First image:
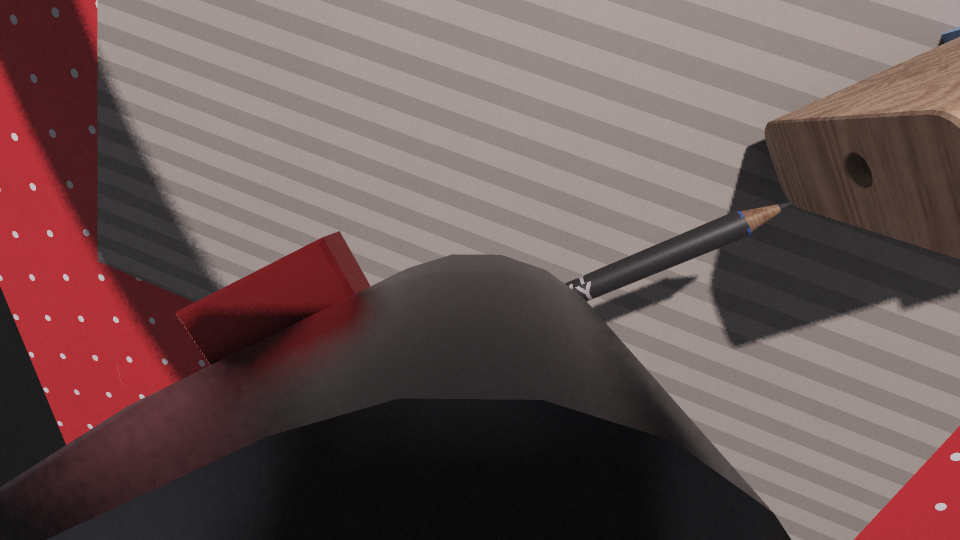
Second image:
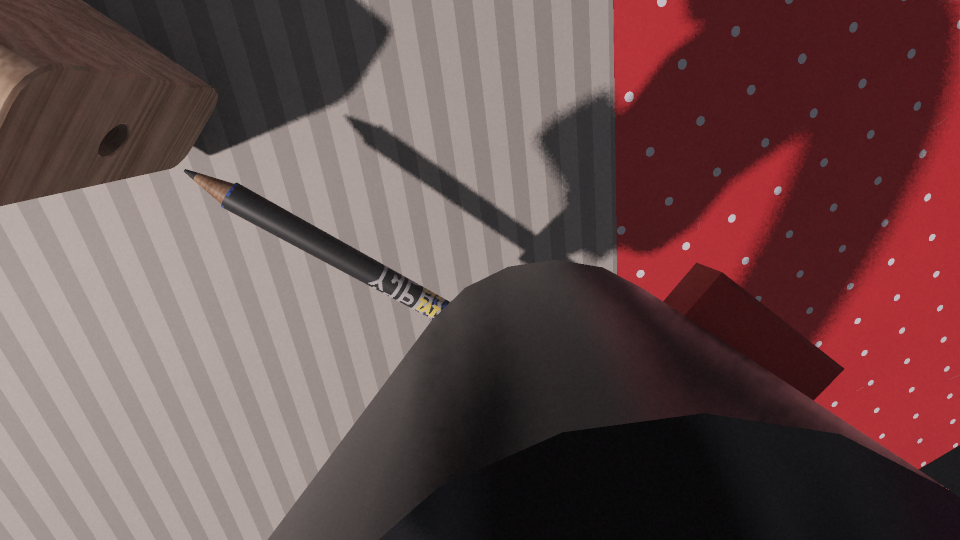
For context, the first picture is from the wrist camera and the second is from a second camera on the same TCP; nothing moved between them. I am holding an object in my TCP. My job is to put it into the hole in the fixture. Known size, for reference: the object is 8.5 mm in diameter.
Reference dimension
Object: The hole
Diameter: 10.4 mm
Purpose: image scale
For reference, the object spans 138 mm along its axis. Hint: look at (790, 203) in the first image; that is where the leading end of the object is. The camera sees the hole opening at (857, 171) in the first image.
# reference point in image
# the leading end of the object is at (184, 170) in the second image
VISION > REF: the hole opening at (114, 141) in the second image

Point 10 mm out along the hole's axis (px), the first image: (816, 187)
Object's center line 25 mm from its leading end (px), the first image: (701, 240)
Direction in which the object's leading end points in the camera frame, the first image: [0.86, -0.40, -0.33]
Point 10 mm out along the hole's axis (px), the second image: (153, 163)
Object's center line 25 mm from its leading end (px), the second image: (270, 217)
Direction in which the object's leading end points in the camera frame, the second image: [-0.80, -0.49, -0.35]
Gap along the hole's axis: 16 mm
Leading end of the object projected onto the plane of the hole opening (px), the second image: (122, 133)
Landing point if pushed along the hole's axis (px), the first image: (856, 178)

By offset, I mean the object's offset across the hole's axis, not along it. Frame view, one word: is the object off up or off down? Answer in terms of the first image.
down

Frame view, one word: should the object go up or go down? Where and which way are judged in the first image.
up

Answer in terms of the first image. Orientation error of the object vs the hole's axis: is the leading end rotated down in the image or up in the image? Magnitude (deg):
2 degrees up

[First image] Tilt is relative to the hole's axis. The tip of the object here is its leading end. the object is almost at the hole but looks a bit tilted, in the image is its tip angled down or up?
its tip is angled up.

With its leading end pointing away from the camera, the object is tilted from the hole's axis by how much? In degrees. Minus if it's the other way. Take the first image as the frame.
-1

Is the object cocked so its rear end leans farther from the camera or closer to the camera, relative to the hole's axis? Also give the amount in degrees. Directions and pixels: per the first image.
1 degree farther

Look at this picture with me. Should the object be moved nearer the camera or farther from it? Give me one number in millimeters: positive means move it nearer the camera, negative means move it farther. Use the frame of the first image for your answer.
+2 mm

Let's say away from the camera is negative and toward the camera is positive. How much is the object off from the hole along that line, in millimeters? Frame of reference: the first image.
-2 mm
